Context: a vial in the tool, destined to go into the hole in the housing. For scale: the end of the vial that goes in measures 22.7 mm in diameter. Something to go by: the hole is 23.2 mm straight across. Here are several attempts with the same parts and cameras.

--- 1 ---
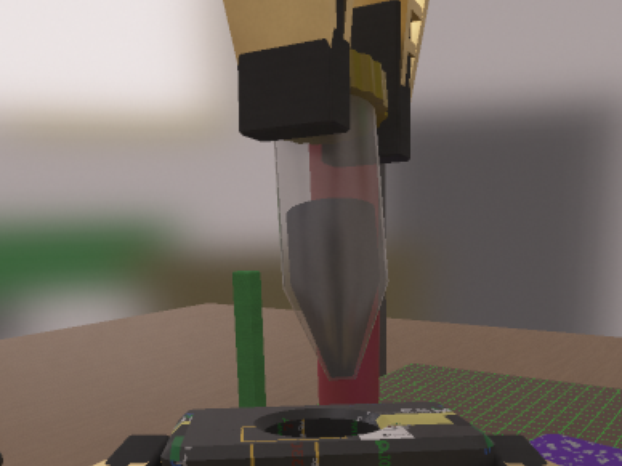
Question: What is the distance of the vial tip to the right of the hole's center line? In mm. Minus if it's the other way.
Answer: 4.2
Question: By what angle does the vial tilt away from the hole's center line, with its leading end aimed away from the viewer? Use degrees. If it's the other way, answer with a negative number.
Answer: -12.1
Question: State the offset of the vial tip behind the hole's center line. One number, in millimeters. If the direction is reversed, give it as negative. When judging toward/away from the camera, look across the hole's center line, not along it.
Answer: 9.8
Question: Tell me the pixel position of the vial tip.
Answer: (342, 380)
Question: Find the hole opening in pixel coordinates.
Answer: (321, 421)

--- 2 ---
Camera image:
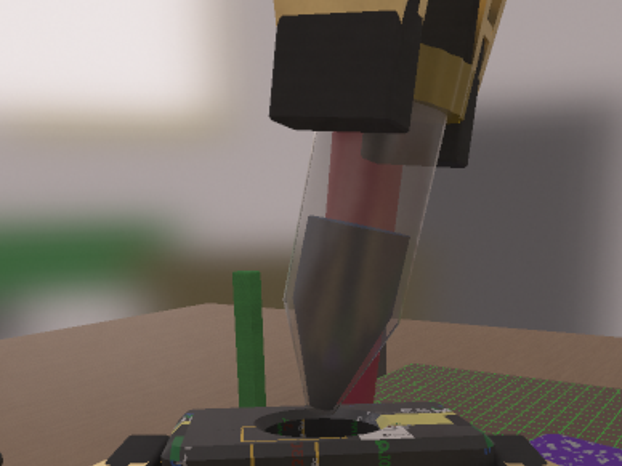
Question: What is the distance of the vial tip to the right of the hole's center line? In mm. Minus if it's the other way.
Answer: -0.2
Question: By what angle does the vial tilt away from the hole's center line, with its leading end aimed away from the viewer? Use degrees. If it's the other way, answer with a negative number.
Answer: 6.8
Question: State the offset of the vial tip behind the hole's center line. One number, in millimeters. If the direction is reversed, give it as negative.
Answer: 0.0
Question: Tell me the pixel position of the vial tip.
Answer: (320, 409)
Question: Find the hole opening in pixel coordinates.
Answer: (321, 421)

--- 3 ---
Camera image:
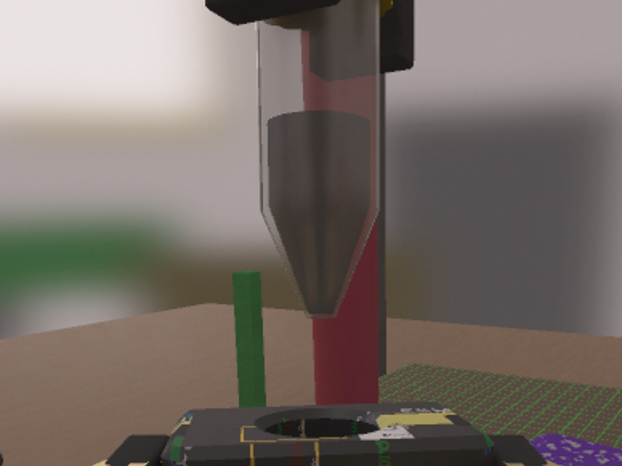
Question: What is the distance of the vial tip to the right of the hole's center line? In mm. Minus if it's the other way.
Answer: 0.0
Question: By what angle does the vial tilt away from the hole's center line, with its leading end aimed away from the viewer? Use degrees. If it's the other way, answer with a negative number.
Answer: 0.0
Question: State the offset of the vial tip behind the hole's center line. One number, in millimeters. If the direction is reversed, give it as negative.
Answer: 0.0
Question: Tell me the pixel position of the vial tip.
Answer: (320, 317)
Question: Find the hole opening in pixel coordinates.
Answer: (321, 421)

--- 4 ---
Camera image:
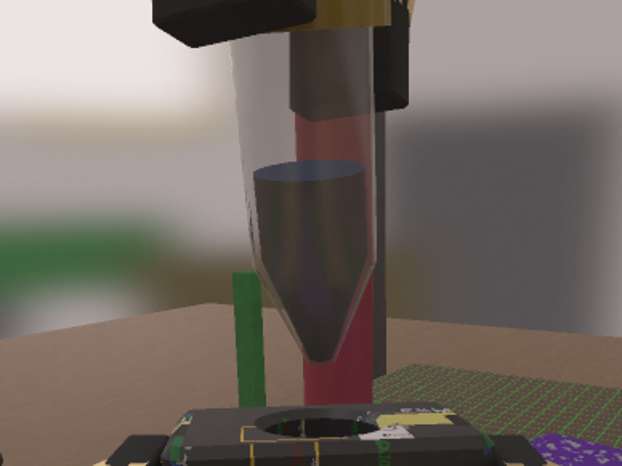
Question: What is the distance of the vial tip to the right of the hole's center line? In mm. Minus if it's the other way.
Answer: 0.0
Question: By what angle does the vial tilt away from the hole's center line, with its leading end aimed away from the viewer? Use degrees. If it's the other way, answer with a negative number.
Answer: 19.2
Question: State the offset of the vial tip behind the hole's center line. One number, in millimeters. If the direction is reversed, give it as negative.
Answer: 0.0
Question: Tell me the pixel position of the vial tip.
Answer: (321, 359)
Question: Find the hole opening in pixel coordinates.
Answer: (321, 421)

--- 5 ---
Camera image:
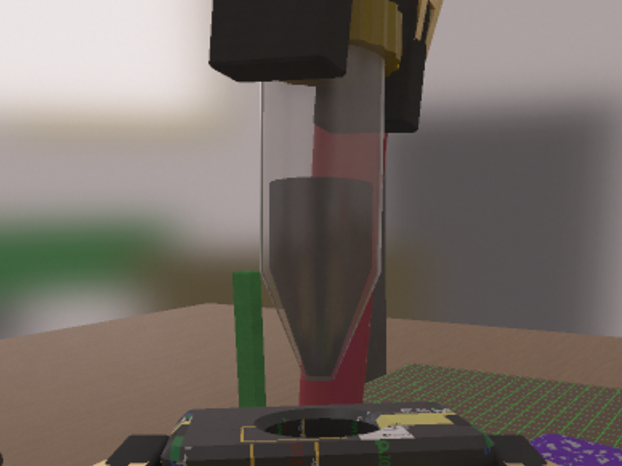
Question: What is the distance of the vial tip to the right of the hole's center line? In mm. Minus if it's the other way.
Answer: -0.5
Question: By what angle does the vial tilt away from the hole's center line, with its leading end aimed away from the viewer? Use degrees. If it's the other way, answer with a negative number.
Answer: -0.1
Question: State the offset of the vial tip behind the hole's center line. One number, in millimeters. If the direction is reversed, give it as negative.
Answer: -2.9
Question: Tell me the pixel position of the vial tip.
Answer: (319, 378)
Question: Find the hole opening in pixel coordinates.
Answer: (321, 421)

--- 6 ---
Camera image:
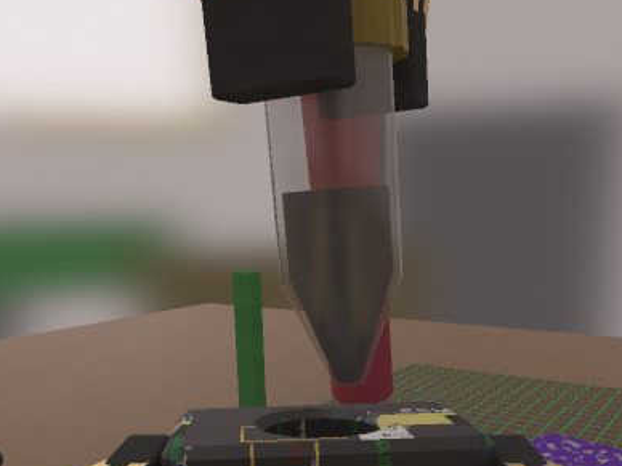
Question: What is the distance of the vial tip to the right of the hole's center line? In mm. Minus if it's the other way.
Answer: 5.4
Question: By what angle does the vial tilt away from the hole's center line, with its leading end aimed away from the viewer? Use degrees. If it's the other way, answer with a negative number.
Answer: 6.8
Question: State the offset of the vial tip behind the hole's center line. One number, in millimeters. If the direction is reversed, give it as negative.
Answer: -2.4
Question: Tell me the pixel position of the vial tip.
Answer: (348, 383)
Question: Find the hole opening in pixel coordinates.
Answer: (321, 421)

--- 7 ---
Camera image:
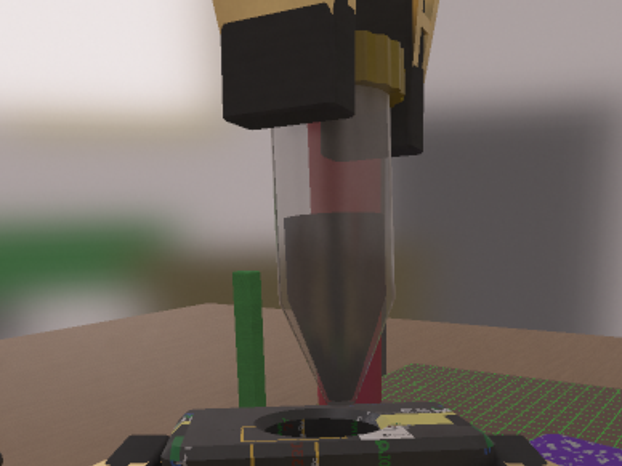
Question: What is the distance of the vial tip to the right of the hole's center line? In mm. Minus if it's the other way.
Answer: 3.8
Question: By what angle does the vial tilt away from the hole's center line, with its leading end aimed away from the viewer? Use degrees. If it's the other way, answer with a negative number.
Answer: 0.4
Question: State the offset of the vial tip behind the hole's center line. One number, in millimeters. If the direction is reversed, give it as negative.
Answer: 1.2
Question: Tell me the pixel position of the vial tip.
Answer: (340, 403)
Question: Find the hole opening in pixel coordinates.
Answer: (321, 421)

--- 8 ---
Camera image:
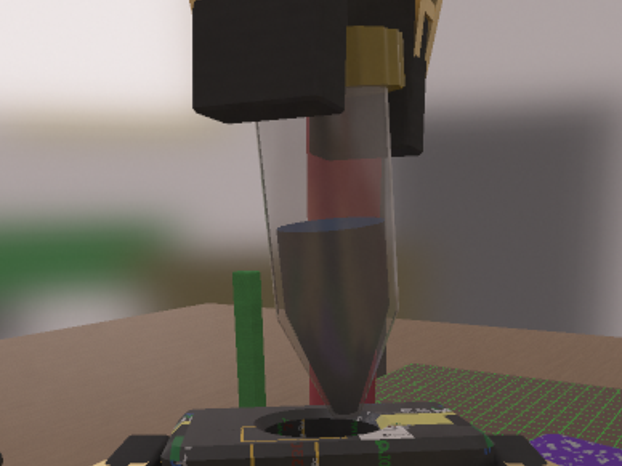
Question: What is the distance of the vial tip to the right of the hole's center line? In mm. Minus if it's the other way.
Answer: 4.7
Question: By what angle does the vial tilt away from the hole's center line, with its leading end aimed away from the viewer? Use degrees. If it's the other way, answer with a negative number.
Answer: 10.9
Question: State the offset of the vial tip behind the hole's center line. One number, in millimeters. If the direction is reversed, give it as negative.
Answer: -2.3
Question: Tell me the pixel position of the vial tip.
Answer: (345, 413)
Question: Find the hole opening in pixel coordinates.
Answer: (321, 421)
